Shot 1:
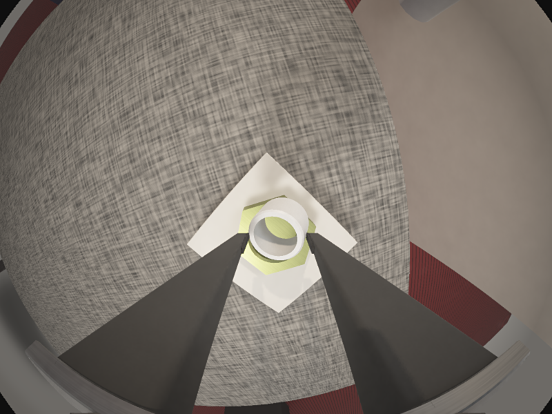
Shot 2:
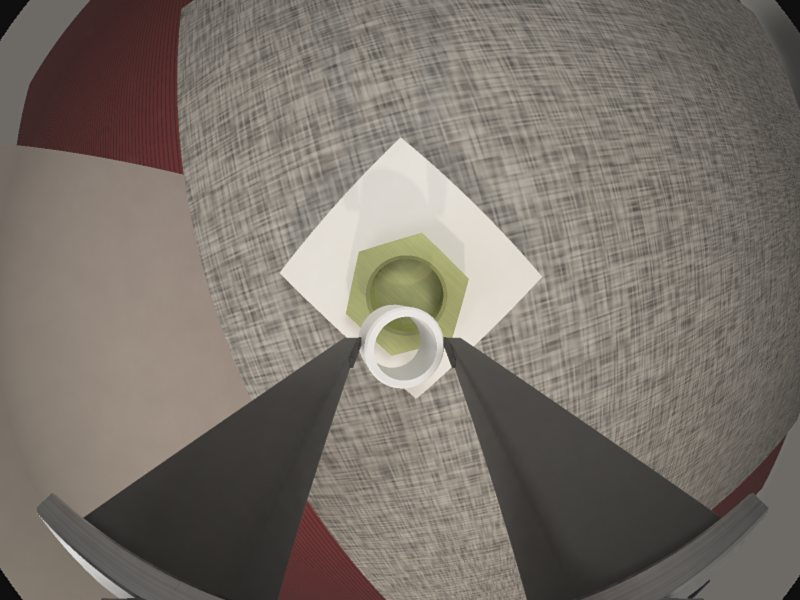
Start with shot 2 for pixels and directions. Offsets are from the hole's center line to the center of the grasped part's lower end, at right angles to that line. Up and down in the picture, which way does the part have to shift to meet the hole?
Up
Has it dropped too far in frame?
Yes
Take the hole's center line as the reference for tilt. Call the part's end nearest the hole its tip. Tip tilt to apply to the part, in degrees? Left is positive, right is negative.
-18°
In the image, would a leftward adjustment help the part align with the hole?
No
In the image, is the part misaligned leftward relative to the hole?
Yes
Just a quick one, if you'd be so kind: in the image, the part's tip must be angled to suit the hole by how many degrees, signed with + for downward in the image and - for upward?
-8°
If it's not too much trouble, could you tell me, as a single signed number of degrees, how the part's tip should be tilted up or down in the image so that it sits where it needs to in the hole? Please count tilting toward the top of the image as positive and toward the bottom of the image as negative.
+8°
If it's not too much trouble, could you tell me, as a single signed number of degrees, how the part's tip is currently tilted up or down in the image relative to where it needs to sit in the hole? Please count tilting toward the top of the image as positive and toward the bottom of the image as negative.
-8°
